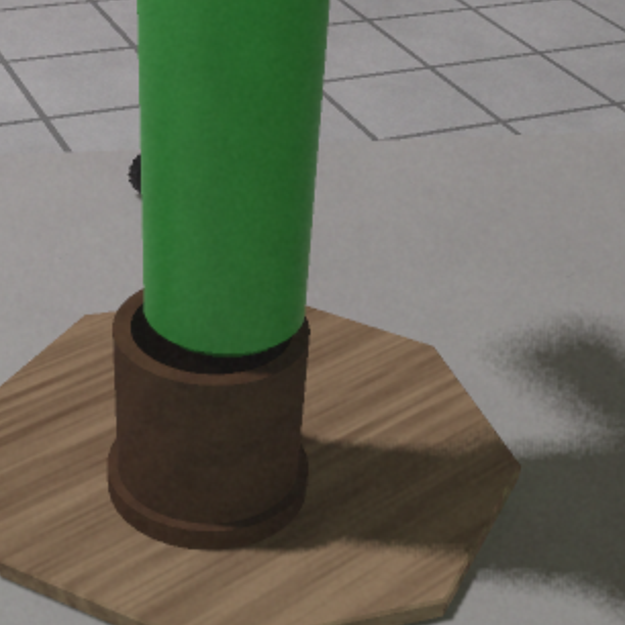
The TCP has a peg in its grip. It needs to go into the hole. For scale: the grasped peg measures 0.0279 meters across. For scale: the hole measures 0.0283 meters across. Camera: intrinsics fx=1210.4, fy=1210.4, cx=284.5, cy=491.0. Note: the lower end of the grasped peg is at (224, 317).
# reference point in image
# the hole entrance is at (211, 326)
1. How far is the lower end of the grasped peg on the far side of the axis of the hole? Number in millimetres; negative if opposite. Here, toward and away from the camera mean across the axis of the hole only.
+1.2
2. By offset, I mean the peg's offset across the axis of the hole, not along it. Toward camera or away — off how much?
1.2 mm away from the camera.
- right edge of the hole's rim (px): (292, 329)
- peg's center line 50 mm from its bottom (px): (232, 29)
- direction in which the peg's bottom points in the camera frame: [-0.06, 0.75, 0.66]
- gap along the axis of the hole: 1.2 mm
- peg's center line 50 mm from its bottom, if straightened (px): (234, 30)
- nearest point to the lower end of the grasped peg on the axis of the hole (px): (212, 320)
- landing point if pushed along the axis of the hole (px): (224, 323)
